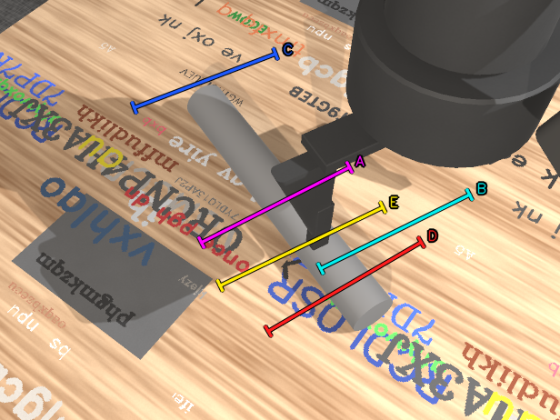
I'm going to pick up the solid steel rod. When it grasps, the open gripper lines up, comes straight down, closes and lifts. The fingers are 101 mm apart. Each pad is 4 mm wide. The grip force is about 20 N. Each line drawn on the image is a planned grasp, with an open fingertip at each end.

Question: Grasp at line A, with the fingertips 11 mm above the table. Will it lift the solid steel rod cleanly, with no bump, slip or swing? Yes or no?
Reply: Yes
